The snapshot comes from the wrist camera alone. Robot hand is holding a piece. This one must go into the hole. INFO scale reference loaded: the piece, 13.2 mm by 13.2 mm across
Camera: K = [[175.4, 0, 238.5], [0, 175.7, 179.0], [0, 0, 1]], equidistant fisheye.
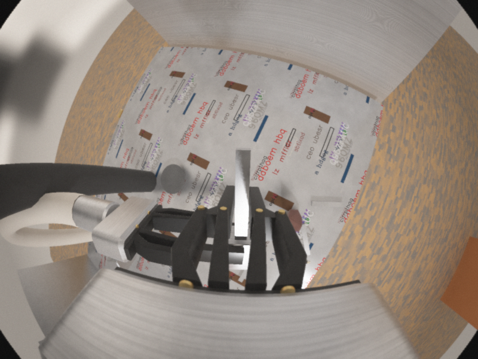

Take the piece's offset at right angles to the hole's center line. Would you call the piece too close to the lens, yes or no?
Yes
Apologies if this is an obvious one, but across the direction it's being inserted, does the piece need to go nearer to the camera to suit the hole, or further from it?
further
